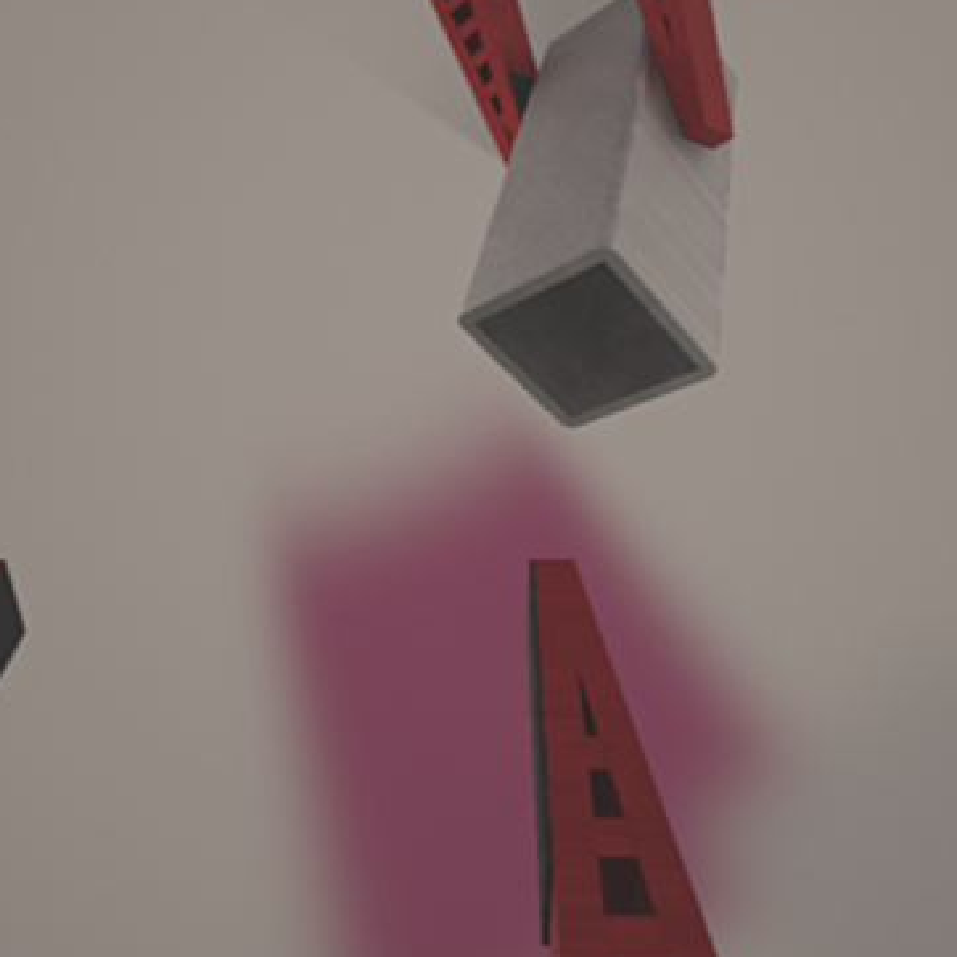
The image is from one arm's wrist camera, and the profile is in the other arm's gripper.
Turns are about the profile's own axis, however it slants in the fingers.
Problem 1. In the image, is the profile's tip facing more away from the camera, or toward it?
Toward
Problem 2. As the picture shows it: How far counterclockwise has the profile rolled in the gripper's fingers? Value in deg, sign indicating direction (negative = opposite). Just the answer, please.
-4
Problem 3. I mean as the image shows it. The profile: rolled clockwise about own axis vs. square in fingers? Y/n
Yes
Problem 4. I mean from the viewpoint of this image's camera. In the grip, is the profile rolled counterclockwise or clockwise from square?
Clockwise
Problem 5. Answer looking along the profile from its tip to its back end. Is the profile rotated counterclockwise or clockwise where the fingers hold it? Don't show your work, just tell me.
Clockwise
